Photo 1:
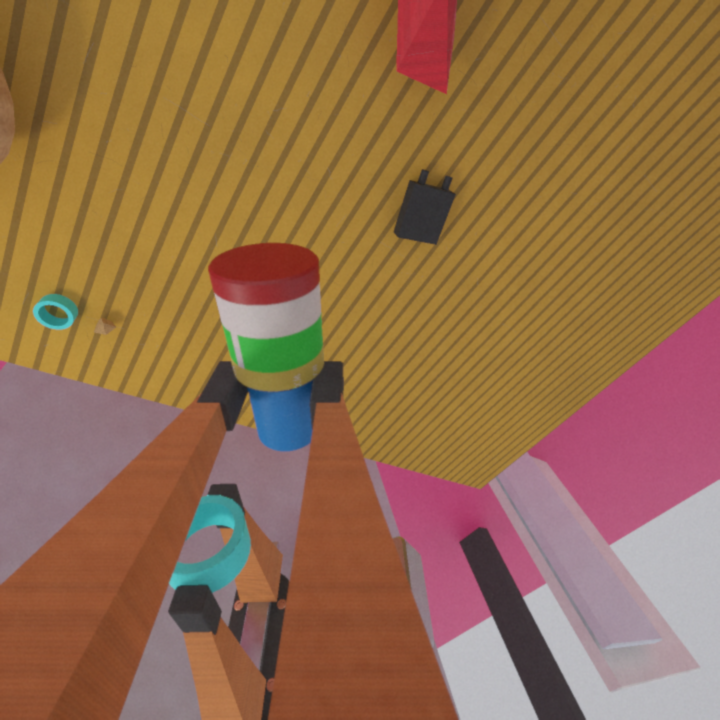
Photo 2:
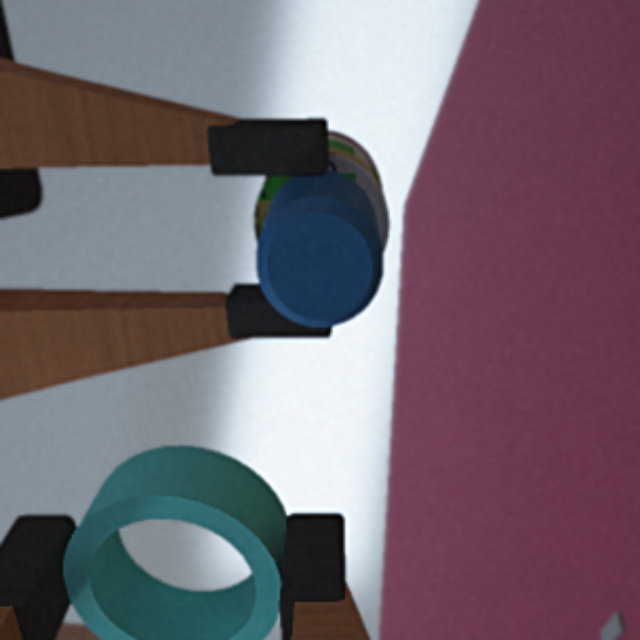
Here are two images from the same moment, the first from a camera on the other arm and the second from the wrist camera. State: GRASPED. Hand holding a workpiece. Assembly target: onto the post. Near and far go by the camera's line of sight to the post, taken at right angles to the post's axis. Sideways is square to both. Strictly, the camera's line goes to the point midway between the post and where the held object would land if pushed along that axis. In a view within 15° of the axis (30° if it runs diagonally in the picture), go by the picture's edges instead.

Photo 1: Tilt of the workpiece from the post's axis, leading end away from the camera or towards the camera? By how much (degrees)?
Away, 2°
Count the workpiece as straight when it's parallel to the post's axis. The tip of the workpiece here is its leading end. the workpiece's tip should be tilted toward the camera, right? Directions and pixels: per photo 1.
yes
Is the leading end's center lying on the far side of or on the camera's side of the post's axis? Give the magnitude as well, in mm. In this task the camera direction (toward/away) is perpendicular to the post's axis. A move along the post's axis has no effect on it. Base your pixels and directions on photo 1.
Camera's side, 4.4 mm
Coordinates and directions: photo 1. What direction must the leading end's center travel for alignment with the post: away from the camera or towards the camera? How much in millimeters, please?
Away, 4.4 mm
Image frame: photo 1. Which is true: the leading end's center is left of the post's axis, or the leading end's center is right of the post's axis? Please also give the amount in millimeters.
Left, 35.8 mm
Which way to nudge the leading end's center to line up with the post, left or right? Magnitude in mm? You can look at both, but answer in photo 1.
Right, 35.8 mm
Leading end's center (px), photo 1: (200, 531)
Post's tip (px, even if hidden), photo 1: (290, 431)
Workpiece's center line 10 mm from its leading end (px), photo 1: (207, 547)
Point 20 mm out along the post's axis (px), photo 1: (295, 469)
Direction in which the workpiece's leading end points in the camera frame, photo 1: [0.00, -0.83, -0.56]
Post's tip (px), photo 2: (320, 268)
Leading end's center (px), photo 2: (193, 531)
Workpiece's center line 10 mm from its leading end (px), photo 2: (179, 572)
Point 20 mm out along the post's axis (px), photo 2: (317, 309)
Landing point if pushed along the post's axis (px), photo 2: (217, 444)
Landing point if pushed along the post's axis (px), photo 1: (177, 480)
